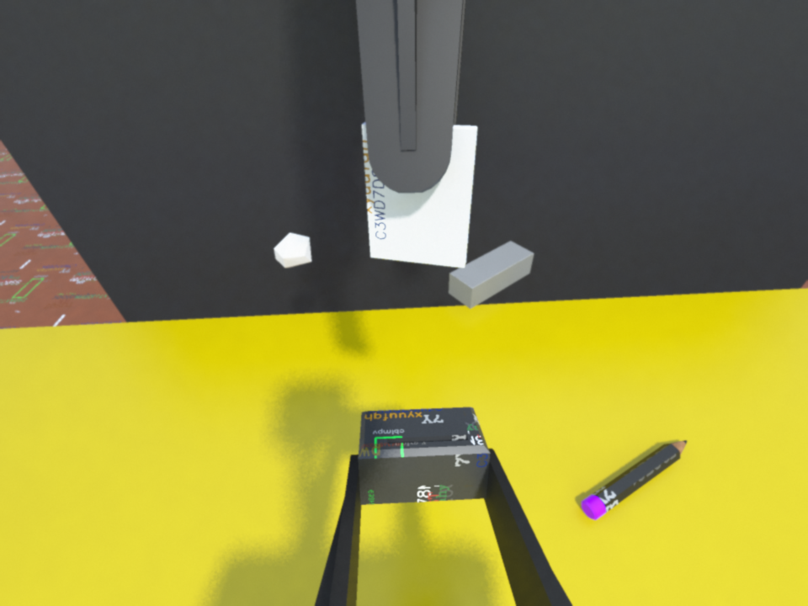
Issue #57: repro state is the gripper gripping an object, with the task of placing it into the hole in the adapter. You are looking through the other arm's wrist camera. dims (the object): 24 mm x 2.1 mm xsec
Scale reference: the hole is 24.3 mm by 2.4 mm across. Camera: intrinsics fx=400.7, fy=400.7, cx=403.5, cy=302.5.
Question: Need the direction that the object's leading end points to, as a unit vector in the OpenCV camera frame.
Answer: [0.01, 0.82, 0.57]
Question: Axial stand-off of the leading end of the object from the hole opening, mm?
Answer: 55.4 mm
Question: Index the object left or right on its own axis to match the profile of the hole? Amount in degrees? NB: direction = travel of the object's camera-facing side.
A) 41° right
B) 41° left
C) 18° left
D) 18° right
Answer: D
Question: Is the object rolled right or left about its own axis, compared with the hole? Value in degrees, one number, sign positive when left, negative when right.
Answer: 18
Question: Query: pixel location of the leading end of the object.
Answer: (417, 260)
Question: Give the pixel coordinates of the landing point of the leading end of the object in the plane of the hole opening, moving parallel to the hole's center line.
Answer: (416, 440)
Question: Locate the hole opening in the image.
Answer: (427, 439)
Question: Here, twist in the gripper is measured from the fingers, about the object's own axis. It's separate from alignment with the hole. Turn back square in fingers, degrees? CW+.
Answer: -5°
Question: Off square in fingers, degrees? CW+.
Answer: +5°
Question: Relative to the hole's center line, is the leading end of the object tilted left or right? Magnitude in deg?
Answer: 0°
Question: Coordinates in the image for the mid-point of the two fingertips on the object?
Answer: (413, 195)
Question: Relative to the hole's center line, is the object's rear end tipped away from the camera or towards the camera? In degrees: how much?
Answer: 15° towards
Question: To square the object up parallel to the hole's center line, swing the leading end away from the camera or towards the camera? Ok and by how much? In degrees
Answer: 15° towards
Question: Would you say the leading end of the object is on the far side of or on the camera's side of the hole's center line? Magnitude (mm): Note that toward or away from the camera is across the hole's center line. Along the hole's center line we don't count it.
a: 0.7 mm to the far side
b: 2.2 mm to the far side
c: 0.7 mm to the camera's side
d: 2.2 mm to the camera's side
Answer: c
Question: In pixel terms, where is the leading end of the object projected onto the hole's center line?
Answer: (430, 260)
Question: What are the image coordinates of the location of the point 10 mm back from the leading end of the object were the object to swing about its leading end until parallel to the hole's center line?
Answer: (417, 221)
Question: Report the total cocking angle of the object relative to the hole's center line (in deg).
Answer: 15
